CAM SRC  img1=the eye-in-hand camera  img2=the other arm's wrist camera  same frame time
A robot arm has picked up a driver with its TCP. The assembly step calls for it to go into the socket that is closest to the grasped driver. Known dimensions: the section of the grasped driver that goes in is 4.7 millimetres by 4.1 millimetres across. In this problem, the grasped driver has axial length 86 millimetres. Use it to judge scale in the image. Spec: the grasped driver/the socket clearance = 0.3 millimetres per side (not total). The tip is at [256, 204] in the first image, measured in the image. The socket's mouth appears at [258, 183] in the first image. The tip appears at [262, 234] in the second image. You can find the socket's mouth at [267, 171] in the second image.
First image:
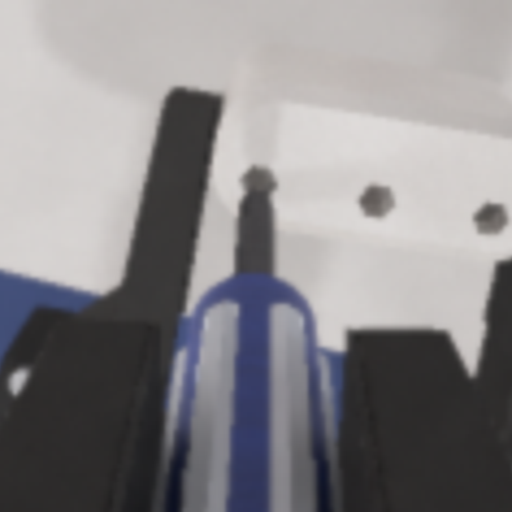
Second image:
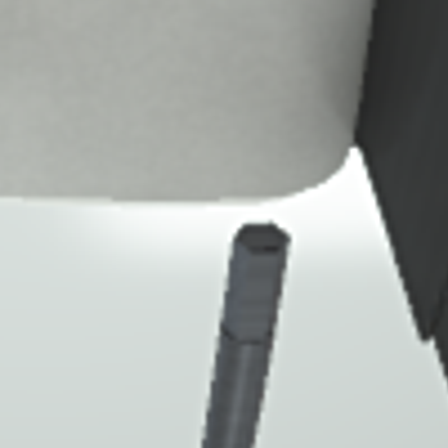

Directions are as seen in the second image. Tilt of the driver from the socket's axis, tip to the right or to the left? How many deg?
0°
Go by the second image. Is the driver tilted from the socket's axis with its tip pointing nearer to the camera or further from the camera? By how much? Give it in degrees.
0°
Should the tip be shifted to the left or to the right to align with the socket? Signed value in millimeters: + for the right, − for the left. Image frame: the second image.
-0.3
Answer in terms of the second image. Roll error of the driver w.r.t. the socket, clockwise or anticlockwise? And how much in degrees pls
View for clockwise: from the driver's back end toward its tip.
Can't tell exactly from this view: somewhere between 18° clockwise and 13° anticlockwise. A closer look or another angle would help.
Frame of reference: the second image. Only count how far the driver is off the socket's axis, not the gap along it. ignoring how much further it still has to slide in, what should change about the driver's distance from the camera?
make it farther
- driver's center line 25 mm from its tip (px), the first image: [254, 280]
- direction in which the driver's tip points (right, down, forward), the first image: [0.03, -0.31, 0.95]
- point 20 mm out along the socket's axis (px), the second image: [240, 353]
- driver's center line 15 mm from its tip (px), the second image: [241, 365]
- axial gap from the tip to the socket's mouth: 5.5 mm
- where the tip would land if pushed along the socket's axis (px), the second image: [270, 179]
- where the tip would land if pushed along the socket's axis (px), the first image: [257, 191]
